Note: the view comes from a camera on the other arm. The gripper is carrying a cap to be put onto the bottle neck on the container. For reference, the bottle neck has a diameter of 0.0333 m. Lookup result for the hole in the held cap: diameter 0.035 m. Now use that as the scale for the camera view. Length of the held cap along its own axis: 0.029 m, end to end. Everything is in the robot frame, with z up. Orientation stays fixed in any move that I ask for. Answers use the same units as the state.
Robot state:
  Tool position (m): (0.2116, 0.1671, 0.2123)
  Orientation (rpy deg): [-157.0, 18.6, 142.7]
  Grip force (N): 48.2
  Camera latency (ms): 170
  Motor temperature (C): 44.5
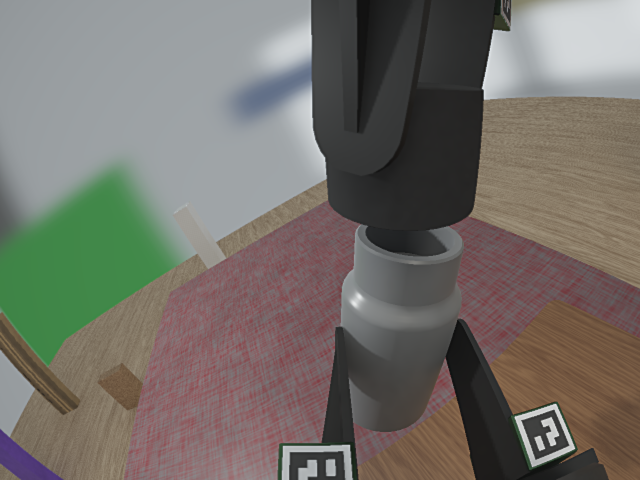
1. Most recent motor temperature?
44.5 C
